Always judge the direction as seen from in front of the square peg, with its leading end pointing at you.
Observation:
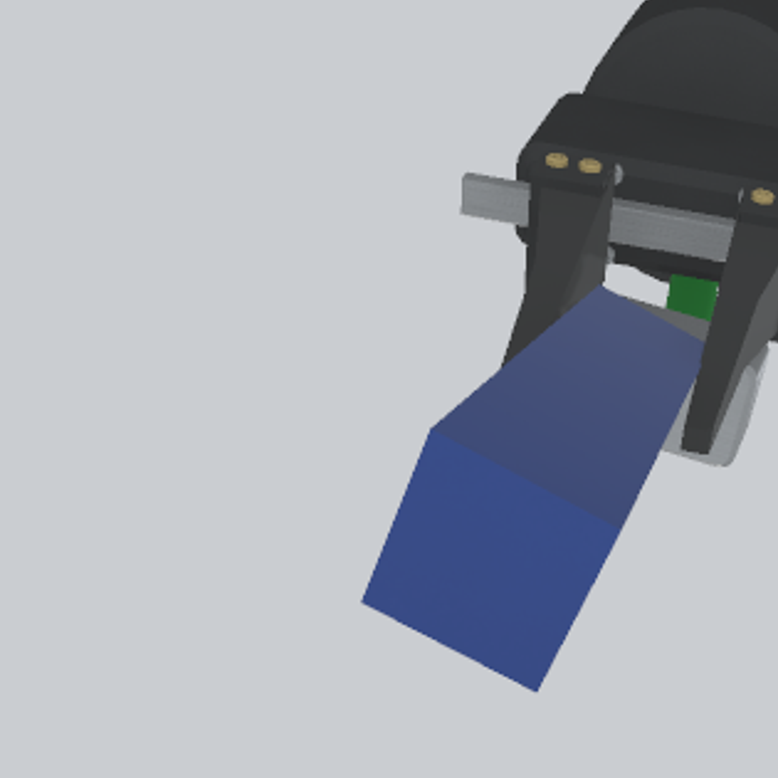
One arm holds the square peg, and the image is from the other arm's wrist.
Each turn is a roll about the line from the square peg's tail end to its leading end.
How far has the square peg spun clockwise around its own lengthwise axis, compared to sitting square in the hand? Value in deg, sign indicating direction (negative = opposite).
+17.7
